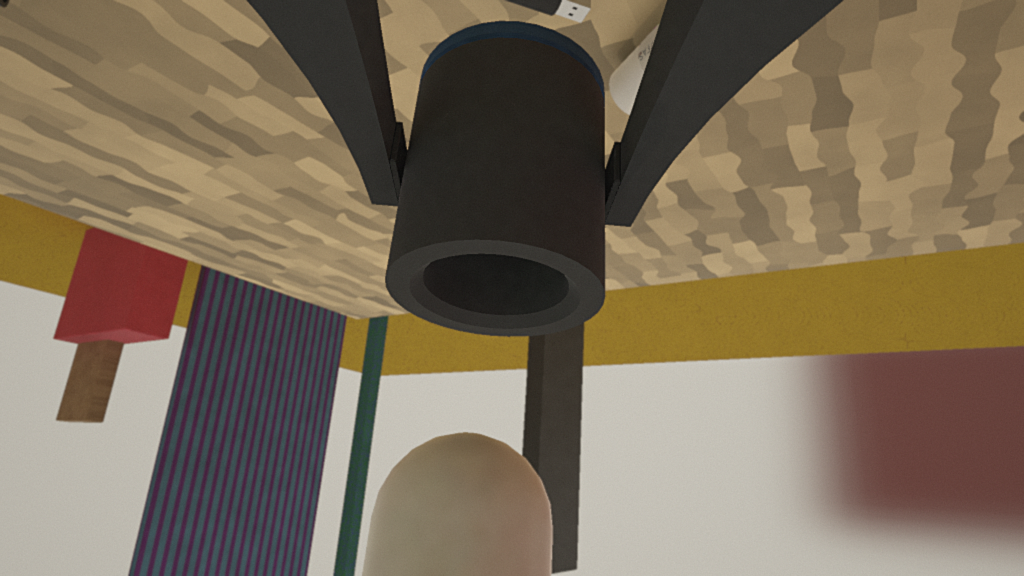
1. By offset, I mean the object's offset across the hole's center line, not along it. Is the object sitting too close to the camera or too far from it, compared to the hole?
Too close
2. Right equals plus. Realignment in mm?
1.8 mm
